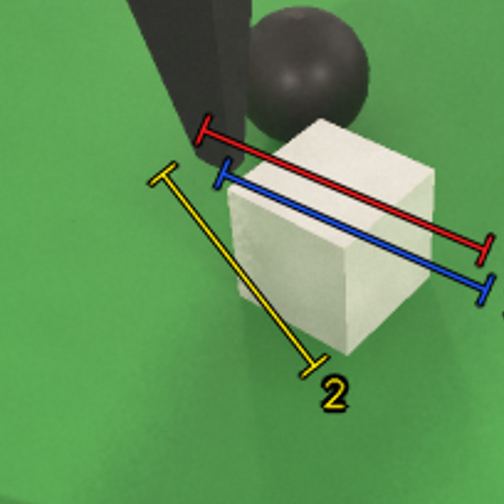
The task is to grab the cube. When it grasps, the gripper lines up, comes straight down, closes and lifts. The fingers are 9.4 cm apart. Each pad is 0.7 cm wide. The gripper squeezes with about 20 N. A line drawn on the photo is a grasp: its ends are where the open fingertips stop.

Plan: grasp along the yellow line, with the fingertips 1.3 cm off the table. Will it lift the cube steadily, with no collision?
No.
